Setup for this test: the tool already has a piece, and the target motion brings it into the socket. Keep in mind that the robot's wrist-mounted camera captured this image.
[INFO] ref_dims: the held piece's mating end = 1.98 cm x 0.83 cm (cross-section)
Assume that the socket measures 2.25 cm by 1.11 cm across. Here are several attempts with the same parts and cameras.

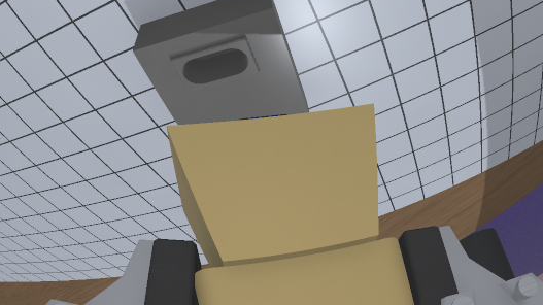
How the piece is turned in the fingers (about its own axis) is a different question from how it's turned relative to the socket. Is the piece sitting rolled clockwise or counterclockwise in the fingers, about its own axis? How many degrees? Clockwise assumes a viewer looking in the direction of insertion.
0°

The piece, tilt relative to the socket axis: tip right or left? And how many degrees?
Left, 5°

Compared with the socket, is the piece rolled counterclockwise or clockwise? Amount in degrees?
Clockwise, 18°

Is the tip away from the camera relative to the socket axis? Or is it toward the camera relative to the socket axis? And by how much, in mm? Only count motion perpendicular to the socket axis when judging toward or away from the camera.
Toward, 1 mm

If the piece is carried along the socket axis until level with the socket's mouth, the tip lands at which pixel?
(255, 63)

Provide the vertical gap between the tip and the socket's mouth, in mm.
28 mm

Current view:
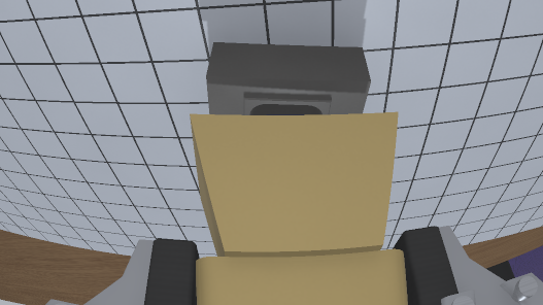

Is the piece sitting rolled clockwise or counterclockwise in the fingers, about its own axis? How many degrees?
0°

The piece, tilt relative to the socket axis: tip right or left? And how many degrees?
Left, 3°

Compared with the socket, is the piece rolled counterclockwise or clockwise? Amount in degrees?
0°

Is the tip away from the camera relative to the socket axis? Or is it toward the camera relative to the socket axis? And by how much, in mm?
Toward, 8 mm

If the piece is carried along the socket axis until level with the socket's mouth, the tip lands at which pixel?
(287, 98)

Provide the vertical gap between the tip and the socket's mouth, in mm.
10 mm

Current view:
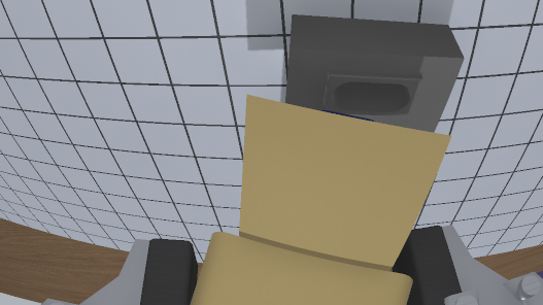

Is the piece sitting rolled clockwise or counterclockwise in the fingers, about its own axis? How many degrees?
0°

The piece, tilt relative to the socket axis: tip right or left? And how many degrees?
Right, 11°

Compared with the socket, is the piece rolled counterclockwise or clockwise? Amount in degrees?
0°

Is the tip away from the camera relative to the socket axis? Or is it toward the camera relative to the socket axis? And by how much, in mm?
Away, 3 mm

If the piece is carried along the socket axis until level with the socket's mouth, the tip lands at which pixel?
(345, 109)

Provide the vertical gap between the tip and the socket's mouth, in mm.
6 mm

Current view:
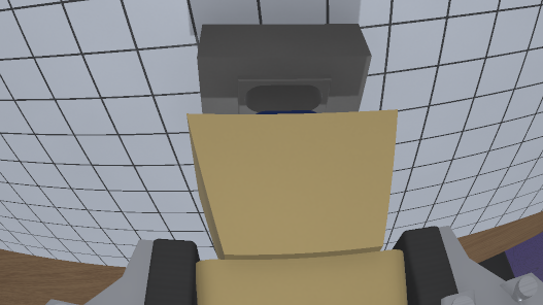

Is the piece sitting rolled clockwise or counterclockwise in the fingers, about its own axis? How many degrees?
0°

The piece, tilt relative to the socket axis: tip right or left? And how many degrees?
0°

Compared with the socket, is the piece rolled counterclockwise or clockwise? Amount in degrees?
0°

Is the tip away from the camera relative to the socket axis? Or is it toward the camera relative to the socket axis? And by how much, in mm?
0 mm

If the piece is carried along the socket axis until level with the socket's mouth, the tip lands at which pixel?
(283, 99)

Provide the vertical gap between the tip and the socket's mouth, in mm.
8 mm
